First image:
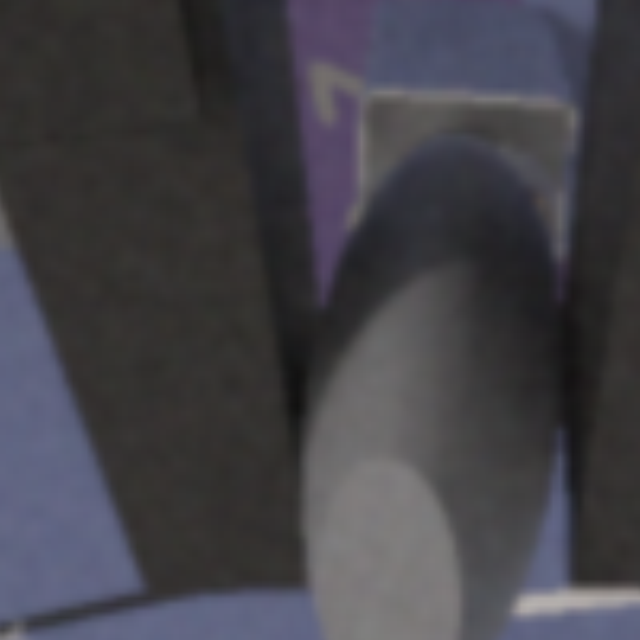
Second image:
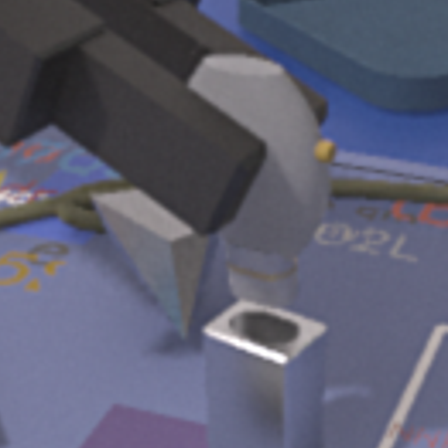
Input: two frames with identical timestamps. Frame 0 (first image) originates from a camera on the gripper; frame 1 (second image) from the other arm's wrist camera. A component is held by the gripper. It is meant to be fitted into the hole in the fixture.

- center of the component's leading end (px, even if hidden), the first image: (494, 231)
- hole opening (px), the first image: (460, 216)
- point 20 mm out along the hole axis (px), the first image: (463, 317)
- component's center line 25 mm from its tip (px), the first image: (453, 368)
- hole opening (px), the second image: (265, 327)
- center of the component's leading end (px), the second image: (264, 291)
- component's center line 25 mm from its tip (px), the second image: (254, 187)
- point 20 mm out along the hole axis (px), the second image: (264, 241)
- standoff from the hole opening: 6.8 mm
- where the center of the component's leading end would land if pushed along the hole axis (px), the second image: (264, 319)
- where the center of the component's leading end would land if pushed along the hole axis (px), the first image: (491, 200)
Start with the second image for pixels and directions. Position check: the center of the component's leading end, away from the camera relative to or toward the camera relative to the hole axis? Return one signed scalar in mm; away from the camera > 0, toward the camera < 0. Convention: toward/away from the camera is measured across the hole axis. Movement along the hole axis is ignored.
2.7
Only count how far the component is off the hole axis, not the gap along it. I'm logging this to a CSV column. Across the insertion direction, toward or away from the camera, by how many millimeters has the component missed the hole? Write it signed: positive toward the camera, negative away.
-2.7
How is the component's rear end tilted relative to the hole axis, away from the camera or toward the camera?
toward
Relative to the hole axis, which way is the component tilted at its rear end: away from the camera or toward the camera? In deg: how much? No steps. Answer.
5.5° toward
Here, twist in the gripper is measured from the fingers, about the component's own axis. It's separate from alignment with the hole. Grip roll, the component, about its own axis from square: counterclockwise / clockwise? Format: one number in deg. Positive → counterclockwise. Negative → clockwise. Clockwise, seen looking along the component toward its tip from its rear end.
-0.1
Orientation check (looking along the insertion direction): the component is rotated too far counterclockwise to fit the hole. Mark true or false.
True
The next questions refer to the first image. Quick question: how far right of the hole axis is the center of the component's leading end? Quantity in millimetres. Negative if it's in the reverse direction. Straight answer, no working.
2.4
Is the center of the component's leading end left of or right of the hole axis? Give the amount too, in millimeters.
2.4 mm right
